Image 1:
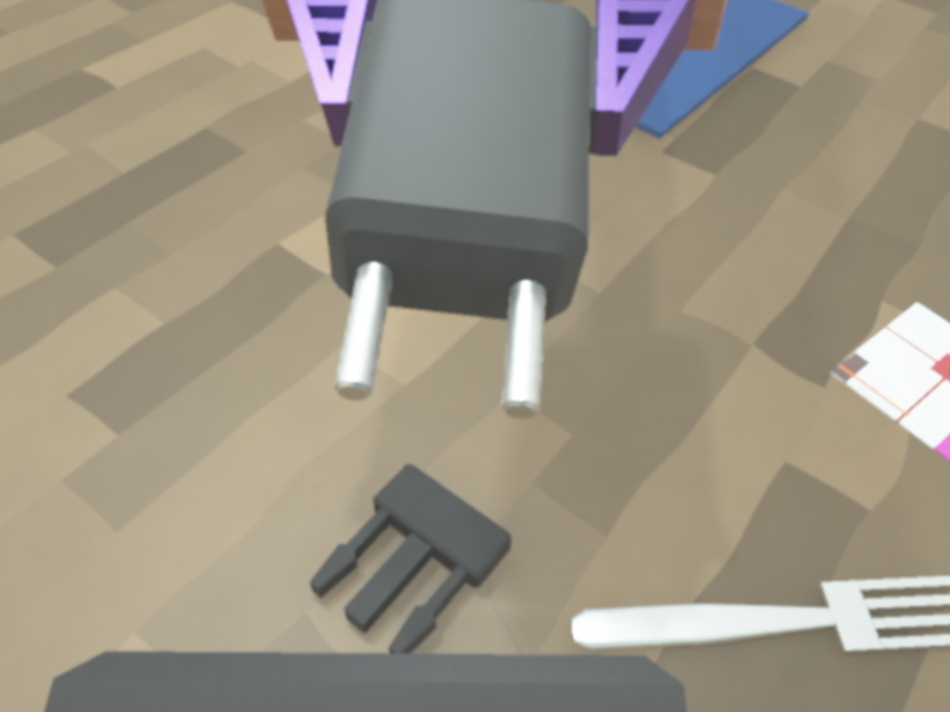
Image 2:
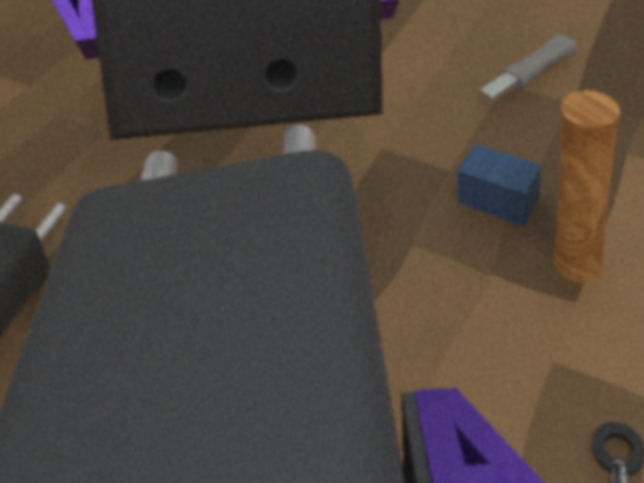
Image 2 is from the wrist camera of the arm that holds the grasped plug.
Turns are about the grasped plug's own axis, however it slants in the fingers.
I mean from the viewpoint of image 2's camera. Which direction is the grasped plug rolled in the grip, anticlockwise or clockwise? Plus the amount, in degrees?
Anticlockwise, 8°
